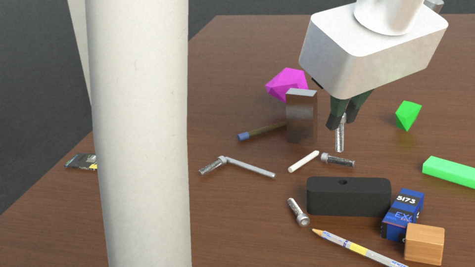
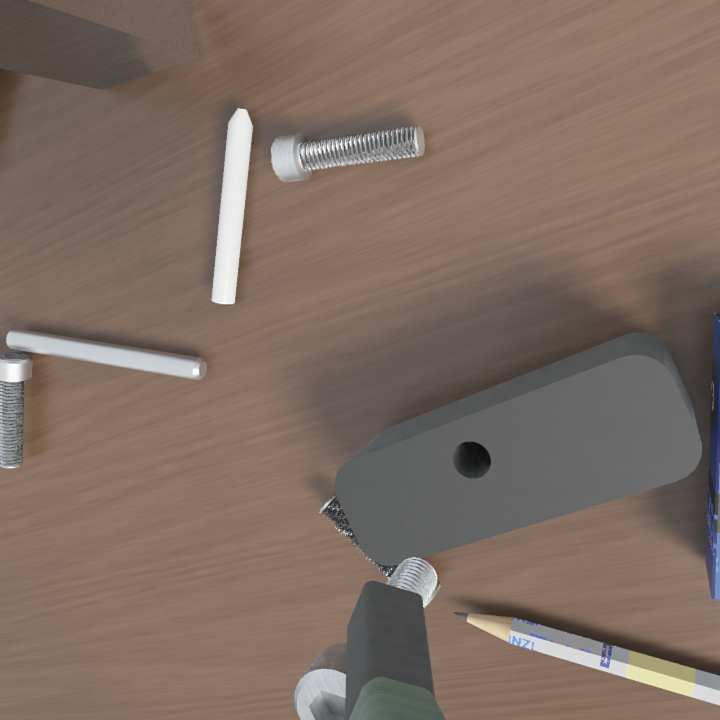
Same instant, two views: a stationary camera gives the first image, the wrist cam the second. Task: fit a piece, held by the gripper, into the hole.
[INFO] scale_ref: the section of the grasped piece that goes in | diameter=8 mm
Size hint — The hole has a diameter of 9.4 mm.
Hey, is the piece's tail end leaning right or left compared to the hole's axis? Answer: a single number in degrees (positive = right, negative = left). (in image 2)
0
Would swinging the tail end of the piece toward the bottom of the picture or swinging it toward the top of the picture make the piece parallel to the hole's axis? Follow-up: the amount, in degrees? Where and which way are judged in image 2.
0 degrees
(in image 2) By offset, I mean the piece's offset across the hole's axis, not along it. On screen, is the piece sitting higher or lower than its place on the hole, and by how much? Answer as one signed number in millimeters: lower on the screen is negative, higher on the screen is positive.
-8.6 mm
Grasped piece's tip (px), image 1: (339, 150)
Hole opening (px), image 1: (342, 182)
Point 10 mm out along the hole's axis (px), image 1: (343, 174)
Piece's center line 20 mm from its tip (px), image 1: (339, 132)
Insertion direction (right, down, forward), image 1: [0.07, 0.89, 0.46]
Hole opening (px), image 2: (471, 460)
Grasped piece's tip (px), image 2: (417, 575)
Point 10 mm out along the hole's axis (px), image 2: (461, 474)
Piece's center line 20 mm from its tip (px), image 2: (382, 632)
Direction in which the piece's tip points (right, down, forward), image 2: [0.36, -0.19, 0.91]
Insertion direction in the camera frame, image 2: [0.36, -0.19, 0.91]
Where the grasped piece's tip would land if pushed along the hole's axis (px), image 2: (468, 493)
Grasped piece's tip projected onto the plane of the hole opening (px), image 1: (338, 185)
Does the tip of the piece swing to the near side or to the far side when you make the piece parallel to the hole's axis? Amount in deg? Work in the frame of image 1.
0 degrees
